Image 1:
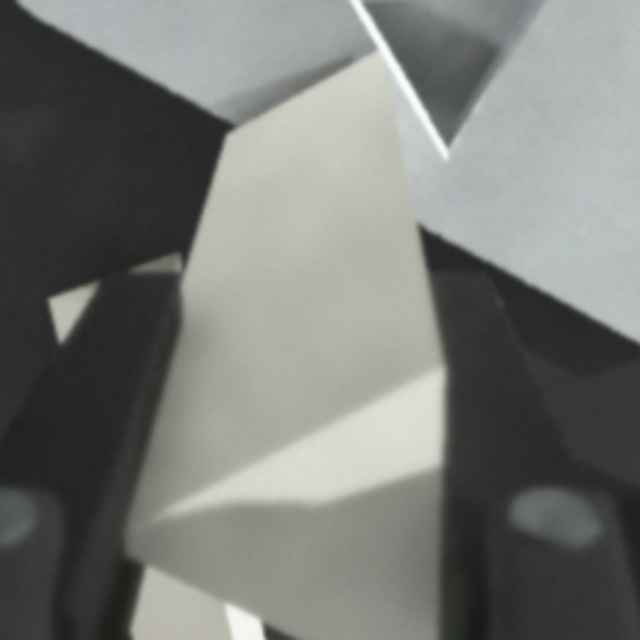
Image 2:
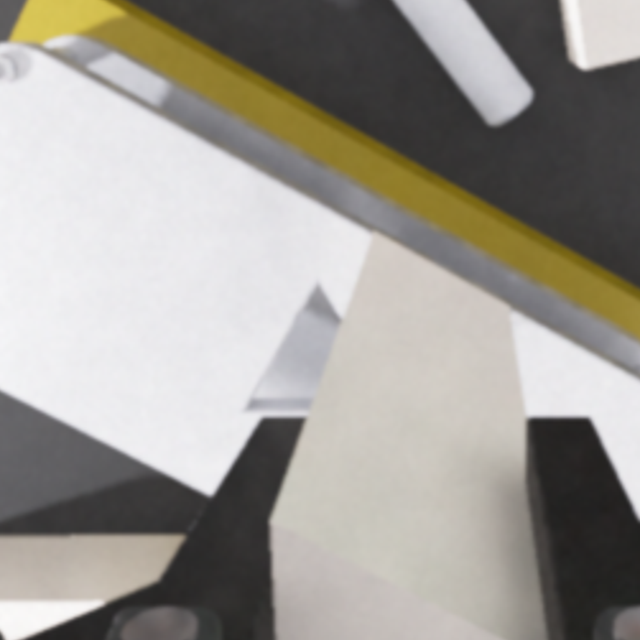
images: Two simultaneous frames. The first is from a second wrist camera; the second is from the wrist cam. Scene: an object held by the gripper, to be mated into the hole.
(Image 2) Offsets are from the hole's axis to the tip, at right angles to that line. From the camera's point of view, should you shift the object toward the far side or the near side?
The far side

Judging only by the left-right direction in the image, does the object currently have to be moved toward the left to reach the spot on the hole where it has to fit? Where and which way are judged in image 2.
Yes

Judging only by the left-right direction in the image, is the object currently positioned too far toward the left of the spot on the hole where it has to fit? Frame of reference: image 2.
No

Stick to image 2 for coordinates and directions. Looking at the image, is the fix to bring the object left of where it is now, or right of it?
The fix is to bring it left.

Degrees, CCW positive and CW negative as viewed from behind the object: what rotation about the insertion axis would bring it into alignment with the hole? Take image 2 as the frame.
-30°

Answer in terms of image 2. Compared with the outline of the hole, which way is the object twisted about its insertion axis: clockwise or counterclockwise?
It's twisted counterclockwise.
